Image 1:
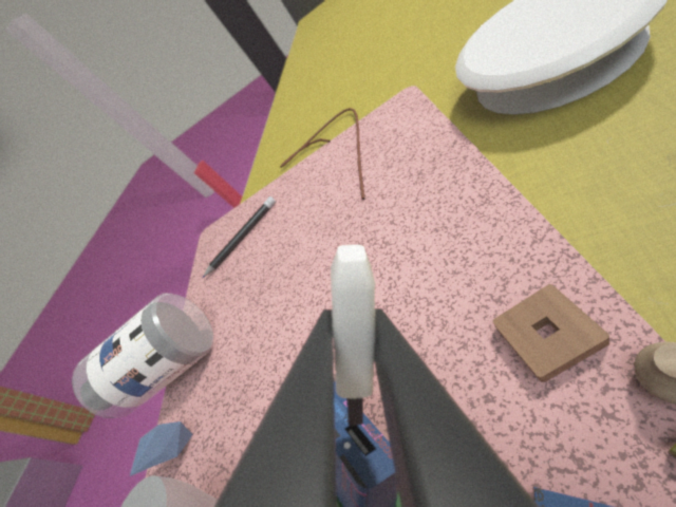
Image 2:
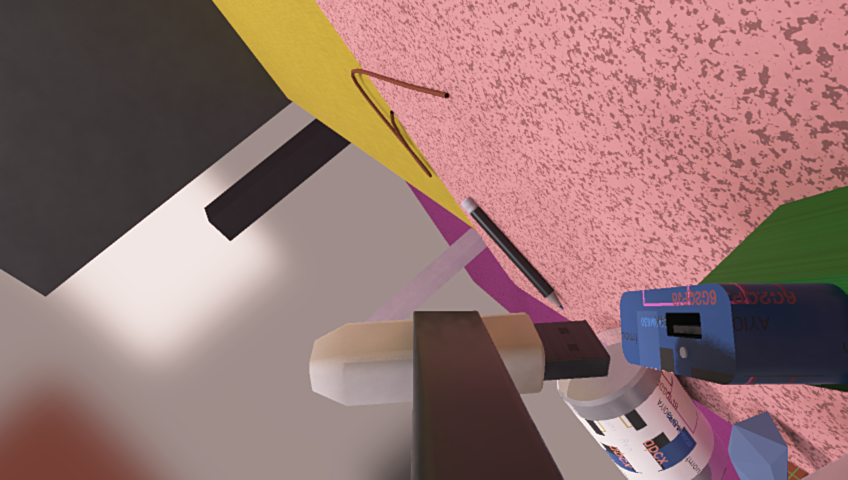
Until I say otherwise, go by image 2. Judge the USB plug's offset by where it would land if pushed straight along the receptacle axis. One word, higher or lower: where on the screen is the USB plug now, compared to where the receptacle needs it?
lower
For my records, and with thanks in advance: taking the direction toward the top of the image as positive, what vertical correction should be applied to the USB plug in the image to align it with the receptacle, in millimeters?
+4.0 mm
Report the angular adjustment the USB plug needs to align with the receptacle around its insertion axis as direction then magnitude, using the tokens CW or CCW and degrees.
CCW 32
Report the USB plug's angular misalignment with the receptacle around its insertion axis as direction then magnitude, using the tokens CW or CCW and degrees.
CW 32
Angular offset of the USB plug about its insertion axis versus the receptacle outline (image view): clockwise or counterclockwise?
clockwise
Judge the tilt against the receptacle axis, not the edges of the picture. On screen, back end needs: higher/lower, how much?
Higher, 3°
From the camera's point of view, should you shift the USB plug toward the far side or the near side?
The far side
